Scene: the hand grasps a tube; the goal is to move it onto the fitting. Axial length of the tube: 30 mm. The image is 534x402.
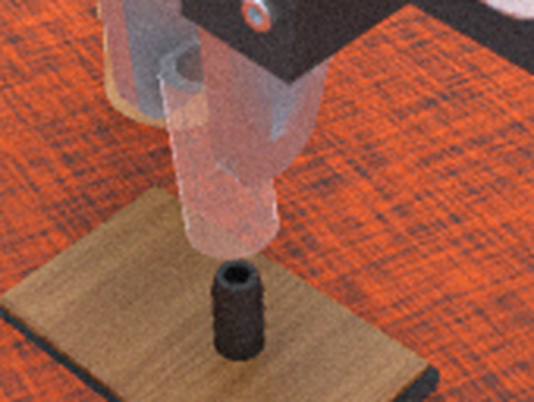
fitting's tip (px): (236, 274)
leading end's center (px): (232, 229)
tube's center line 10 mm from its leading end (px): (224, 176)
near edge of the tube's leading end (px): (233, 260)
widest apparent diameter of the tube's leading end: 92 px
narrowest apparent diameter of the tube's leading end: 61 px
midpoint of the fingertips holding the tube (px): (213, 134)
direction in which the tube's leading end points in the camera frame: [0.16, 0.76, 0.62]
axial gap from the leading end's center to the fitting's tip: 11.6 mm
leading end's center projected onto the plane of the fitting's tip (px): (234, 283)
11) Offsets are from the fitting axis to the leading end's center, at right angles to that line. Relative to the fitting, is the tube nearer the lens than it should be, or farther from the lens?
Nearer
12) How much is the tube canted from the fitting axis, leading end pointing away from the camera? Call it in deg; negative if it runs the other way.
-3
